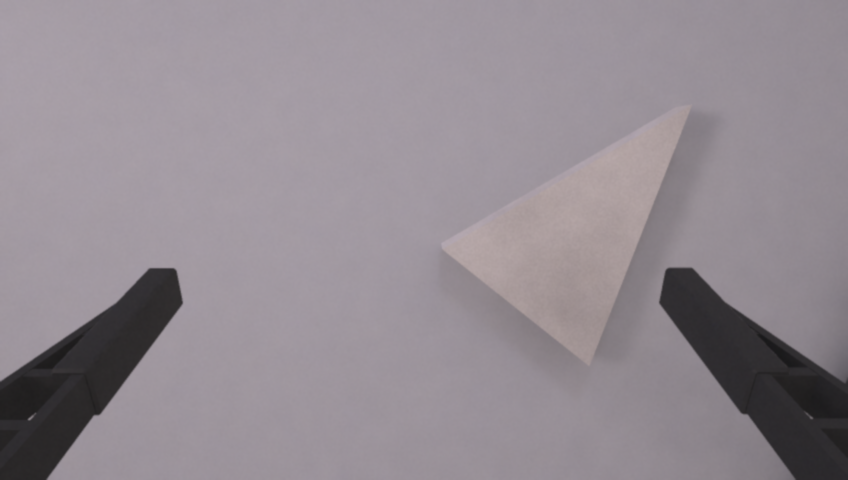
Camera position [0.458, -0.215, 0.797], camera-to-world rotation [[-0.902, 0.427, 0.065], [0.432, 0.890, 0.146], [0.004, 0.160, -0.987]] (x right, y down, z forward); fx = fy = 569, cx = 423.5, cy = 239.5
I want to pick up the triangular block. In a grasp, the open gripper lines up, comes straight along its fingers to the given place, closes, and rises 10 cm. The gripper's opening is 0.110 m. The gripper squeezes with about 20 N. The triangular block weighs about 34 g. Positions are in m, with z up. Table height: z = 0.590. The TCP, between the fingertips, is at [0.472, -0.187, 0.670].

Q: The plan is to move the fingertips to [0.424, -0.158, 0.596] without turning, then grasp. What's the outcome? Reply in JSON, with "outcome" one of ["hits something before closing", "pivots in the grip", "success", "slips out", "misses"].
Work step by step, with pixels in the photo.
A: Open fingertips: [421, 250] and [729, 250]
Their height above the table: 0.006 m
Way in: clear.
The fingers overlap it by 0.007 m from their tips.
Width at the pads: 0.067 m
Once gripped, the pads press on it about 10° from head-on.
Weight: about 34 g
Center of mass: [568, 240]
The pads can hold that.
Answer: {"outcome": "success"}
